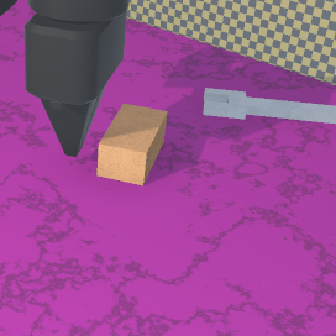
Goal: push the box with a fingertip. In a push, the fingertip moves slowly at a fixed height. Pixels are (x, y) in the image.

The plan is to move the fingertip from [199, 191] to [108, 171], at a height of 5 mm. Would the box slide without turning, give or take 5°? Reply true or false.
false

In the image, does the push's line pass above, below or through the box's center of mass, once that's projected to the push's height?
Below it

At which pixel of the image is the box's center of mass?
[132, 142]

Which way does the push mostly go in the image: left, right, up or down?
left
